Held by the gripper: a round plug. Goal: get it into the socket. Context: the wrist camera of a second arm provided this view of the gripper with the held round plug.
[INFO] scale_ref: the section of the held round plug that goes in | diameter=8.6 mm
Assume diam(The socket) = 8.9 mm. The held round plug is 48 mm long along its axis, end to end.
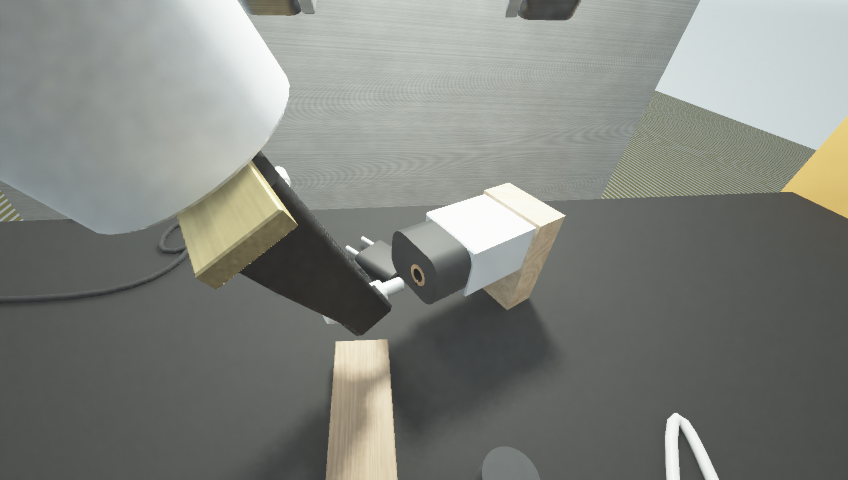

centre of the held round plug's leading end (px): (402, 283)
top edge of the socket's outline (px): (414, 268)
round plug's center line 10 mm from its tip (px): (387, 289)
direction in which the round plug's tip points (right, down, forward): [0.82, -0.31, 0.49]
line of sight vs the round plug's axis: 64 degrees
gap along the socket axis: 11.5 mm
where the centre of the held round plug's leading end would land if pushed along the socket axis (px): (417, 276)
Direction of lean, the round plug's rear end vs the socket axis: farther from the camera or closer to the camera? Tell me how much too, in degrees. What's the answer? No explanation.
0 degrees
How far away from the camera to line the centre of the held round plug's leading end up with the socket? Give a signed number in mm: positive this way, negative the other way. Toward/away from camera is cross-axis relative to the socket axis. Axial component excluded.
-0.3
